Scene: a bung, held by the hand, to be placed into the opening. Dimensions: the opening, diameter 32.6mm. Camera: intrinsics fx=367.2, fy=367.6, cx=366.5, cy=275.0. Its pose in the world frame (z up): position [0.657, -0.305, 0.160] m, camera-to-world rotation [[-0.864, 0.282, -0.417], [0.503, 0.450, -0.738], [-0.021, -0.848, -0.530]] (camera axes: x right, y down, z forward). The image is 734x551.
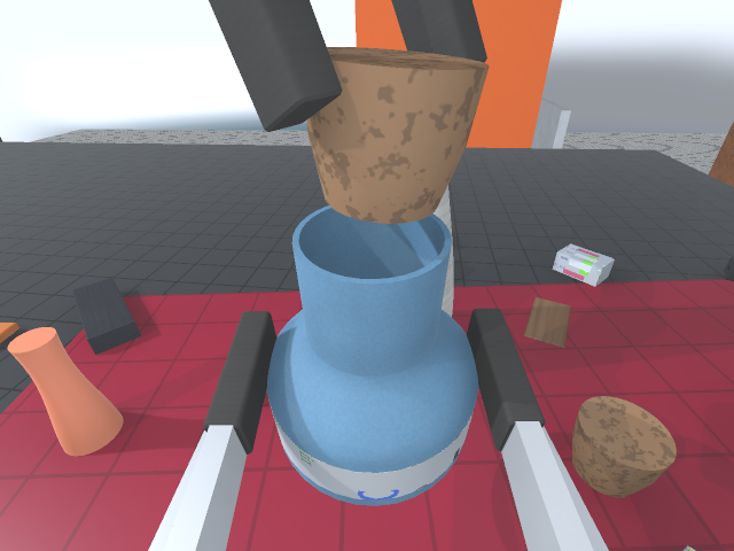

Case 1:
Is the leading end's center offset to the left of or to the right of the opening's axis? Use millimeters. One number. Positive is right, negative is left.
2.1
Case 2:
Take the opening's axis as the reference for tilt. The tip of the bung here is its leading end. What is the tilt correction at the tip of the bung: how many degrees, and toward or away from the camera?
3° away from the camera
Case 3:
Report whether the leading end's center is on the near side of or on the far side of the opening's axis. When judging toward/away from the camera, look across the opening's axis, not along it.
far side
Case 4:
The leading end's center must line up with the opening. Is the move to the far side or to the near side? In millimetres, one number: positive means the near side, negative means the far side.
4.3
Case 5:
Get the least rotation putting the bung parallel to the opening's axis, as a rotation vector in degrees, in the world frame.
[0, 5, 0]
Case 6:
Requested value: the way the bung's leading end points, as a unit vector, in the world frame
[0.04, -0.09, -0.99]
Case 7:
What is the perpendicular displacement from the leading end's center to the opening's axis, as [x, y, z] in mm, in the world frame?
[4.0, 2.5, -0.4]
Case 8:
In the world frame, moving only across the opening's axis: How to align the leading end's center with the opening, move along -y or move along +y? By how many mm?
+y, 2.5 mm
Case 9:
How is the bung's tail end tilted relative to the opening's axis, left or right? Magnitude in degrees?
right, 4°
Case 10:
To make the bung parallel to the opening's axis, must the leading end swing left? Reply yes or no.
no
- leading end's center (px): (381, 197)
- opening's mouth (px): (371, 234)
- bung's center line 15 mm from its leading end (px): (387, 126)
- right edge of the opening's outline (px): (444, 234)
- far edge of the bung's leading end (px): (380, 176)
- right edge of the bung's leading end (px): (437, 201)
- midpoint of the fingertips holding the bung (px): (389, 92)
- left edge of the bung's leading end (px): (325, 193)
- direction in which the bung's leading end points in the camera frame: [-0.06, 0.81, 0.58]
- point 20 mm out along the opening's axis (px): (371, 144)
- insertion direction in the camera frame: [0.01, 0.79, 0.62]
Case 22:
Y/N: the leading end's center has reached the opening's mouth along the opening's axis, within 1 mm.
no
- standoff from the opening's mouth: 6.9 mm
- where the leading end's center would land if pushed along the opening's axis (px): (380, 224)
